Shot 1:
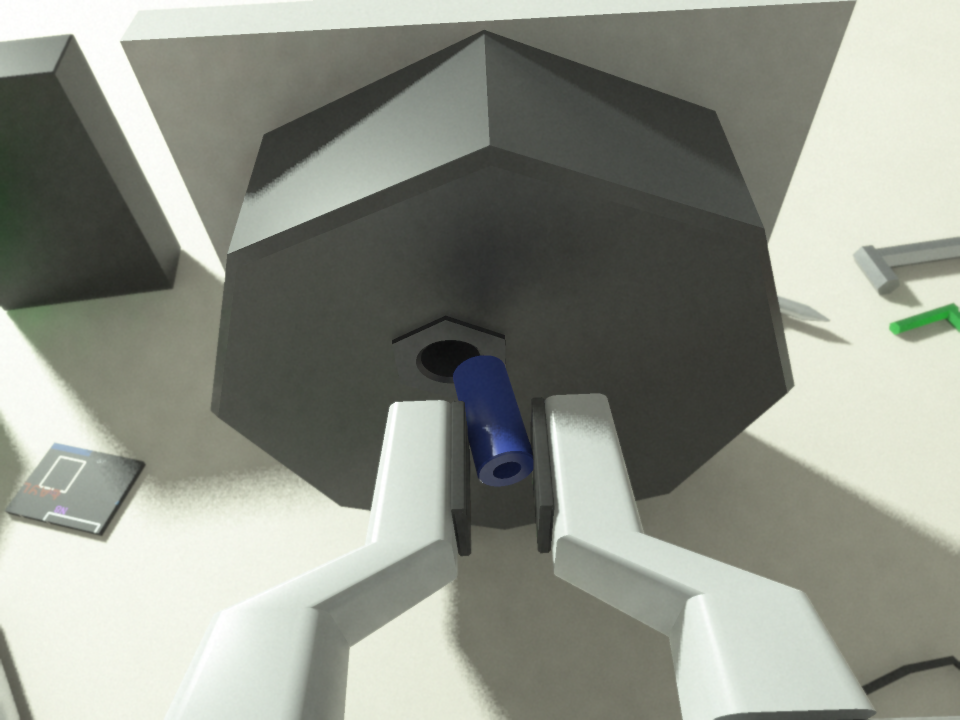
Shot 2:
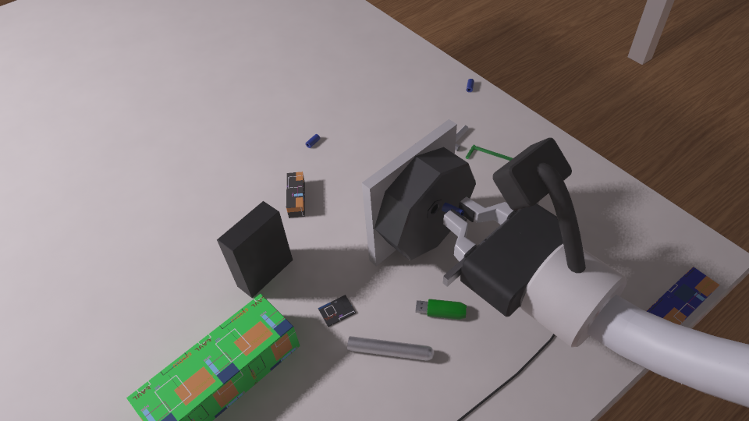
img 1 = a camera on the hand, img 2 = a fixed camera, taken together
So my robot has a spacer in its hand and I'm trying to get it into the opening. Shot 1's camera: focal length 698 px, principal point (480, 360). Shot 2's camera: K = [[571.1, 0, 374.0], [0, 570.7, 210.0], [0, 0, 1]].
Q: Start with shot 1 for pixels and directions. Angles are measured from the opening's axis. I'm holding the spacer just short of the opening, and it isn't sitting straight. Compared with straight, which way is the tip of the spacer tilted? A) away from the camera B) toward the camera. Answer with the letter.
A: A
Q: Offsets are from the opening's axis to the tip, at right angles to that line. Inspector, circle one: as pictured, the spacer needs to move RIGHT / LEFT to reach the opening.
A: Left
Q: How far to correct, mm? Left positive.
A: 5.0 mm
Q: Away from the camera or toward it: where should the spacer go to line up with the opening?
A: Away from it
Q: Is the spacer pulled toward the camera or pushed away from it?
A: pulled
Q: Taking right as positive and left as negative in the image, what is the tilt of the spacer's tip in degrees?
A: -11°
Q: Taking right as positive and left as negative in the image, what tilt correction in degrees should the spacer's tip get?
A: 11°
